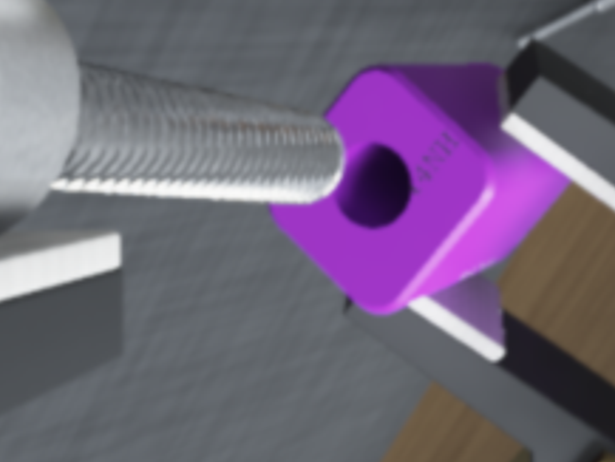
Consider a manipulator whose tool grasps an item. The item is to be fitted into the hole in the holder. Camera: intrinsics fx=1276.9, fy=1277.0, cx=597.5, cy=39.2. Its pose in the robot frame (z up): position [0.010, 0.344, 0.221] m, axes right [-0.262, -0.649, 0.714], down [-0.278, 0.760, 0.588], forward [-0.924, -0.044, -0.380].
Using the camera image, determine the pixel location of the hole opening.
(371, 185)
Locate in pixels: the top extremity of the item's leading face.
(298, 114)
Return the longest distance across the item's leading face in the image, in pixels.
91
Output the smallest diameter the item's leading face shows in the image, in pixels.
82
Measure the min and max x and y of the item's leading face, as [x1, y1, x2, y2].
[262, 113, 345, 203]
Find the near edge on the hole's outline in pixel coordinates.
(411, 177)
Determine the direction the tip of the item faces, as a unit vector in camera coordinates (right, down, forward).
[0.24, 0.16, 0.96]
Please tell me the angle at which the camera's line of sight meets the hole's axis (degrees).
25
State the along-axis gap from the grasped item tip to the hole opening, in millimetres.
23.3
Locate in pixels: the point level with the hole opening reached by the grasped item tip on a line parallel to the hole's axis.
(393, 143)
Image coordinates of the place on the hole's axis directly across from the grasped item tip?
(279, 206)
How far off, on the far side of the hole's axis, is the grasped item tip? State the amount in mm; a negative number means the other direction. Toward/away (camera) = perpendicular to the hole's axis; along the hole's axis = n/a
-3.8
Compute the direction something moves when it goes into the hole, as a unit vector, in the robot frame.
[-0.96, -0.20, -0.18]
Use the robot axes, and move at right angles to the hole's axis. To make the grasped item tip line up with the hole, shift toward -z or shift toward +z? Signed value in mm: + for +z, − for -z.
0.9
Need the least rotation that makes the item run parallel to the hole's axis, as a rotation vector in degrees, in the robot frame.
[0, -5, 7]
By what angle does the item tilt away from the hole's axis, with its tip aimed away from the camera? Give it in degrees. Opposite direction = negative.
2
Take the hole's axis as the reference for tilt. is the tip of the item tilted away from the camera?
yes
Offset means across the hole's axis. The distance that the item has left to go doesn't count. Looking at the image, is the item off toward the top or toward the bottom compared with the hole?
It's off toward the top of the image.
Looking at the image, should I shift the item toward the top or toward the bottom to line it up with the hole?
Shift it toward the bottom of the image.
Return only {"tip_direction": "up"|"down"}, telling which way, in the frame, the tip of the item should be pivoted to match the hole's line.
{"tip_direction": "up"}
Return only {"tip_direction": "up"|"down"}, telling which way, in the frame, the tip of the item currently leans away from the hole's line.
{"tip_direction": "down"}
